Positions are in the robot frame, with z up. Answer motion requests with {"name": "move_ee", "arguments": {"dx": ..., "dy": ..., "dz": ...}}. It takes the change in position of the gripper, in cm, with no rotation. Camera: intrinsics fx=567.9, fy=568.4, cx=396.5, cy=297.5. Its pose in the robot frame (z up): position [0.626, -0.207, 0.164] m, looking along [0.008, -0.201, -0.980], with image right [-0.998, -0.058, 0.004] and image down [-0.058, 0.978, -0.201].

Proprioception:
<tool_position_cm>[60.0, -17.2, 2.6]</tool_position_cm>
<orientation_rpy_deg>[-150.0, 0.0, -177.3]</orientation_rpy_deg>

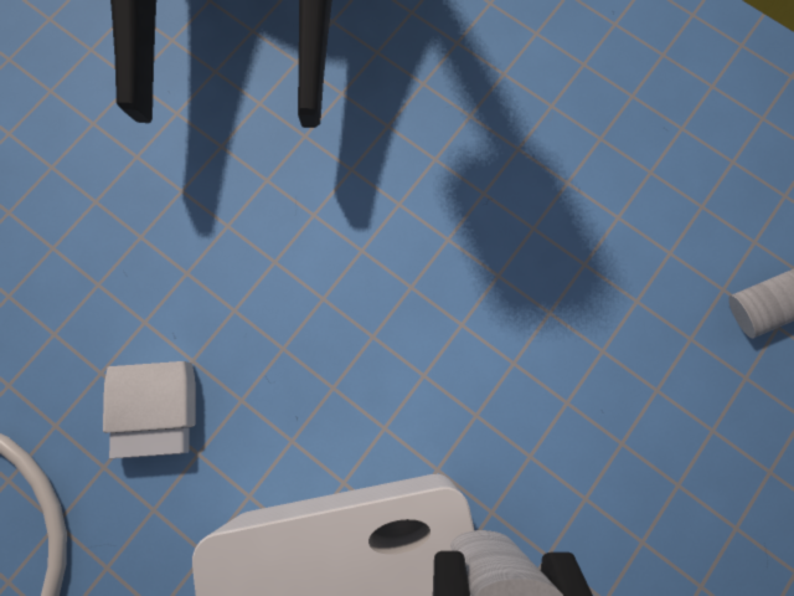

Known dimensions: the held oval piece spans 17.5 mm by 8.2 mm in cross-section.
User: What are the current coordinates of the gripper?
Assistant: [60.0, -17.2, 2.6]
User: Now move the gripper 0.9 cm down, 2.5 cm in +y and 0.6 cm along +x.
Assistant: {"name": "move_ee", "arguments": {"dx": 0.6, "dy": 2.5, "dz": -0.9}}
